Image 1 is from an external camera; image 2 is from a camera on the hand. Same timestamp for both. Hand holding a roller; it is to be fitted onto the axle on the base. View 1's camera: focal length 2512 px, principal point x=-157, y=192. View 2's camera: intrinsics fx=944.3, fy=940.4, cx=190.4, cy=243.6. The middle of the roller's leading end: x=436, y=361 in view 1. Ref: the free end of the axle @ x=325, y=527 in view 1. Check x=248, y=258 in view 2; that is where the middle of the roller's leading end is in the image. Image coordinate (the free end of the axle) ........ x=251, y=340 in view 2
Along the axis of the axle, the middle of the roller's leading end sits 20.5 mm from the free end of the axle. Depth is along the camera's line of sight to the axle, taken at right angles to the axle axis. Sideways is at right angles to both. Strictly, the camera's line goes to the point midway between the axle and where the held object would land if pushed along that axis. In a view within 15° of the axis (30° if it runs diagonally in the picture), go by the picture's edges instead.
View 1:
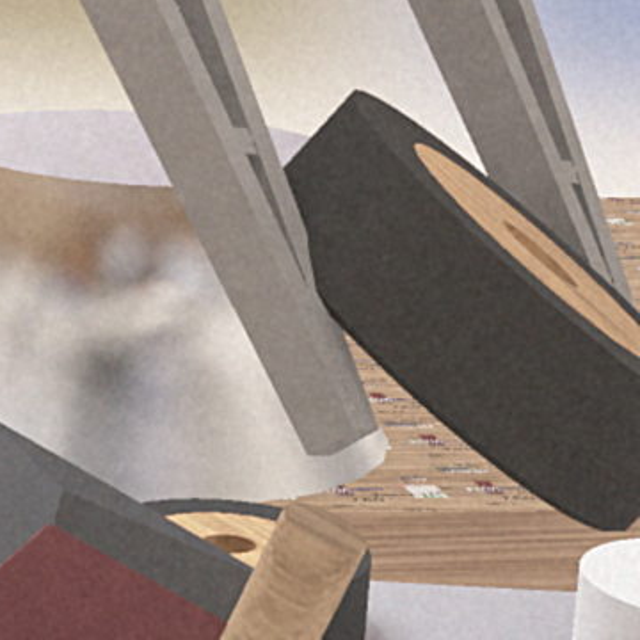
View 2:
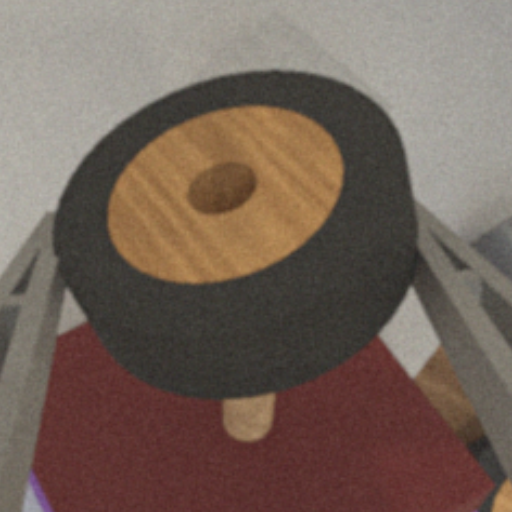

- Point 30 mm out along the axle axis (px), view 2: x=257, y=235
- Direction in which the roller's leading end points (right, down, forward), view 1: [-0.62, 0.73, 0.27]
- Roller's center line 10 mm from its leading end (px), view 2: x=230, y=209
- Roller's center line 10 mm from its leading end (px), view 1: x=509, y=285
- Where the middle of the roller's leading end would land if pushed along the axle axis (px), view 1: x=346, y=540

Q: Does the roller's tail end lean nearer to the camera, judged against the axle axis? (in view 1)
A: No

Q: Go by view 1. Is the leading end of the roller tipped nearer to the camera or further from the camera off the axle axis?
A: Nearer

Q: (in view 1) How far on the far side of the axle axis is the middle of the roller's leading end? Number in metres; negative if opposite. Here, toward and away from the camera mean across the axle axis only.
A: -0.0006

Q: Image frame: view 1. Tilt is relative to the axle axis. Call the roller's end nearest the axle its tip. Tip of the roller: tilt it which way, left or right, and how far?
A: 16.6° to the right
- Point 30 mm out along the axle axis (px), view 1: x=456, y=261
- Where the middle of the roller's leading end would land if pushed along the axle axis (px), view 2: x=245, y=327
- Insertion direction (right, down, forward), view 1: [-0.35, 0.88, 0.33]

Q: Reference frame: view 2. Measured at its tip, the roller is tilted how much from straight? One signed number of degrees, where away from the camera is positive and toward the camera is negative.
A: -8.9°
